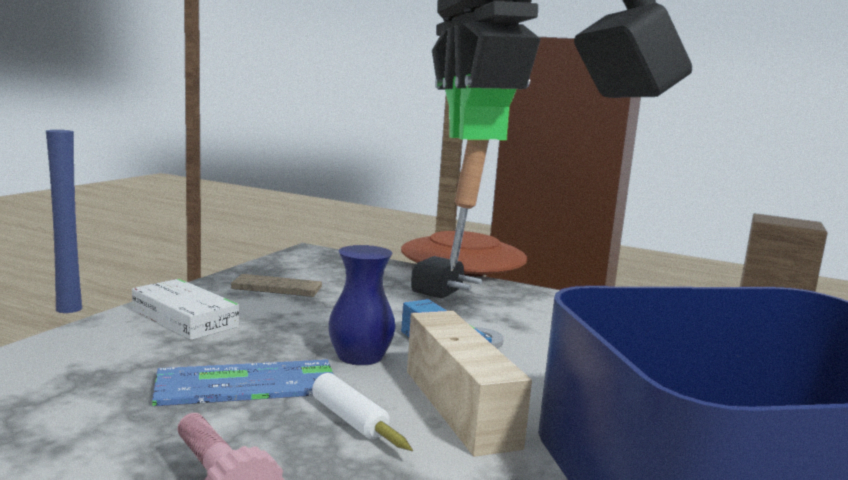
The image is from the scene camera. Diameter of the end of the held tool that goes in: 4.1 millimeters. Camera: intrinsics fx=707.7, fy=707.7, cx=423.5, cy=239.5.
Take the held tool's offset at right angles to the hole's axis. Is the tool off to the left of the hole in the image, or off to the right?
It's off to the left.
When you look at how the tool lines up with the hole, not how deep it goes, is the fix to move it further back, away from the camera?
No
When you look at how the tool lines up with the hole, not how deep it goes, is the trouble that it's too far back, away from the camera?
Yes
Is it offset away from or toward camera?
Away
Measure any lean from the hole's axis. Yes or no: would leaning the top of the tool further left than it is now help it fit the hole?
yes
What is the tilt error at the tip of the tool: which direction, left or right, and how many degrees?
Left, 7°
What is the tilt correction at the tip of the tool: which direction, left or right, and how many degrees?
Right, 7°
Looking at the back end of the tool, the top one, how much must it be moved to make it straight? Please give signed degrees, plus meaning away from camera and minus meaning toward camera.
-6°
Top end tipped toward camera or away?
away
